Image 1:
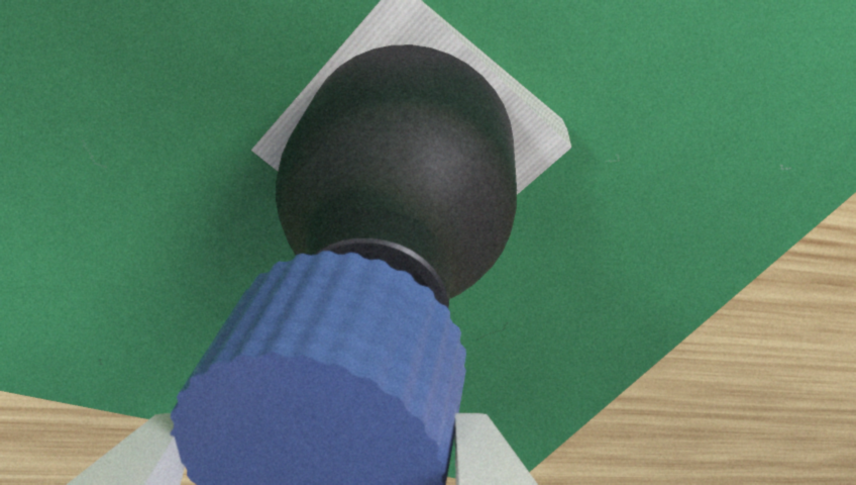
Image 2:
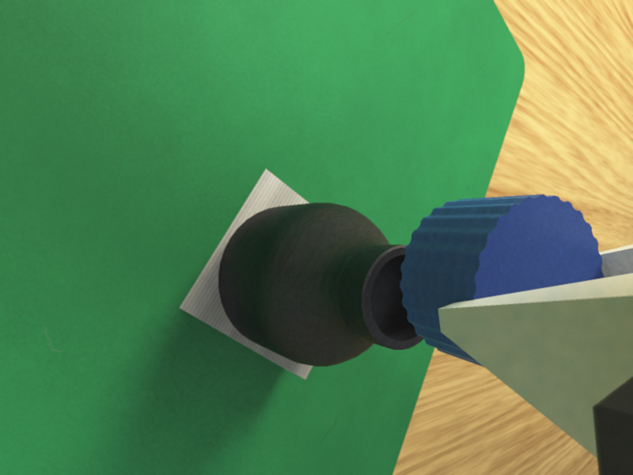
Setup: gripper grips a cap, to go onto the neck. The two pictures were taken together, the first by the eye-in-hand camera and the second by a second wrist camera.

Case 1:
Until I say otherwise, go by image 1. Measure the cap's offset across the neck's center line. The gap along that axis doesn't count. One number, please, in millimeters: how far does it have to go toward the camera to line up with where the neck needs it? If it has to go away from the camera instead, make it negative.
-7.2 mm
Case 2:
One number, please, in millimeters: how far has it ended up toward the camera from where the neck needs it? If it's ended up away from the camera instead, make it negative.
+7.2 mm
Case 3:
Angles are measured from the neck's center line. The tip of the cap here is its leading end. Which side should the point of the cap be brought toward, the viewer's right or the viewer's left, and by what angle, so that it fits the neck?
The viewer's left, 5°
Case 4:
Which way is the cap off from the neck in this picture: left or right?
left
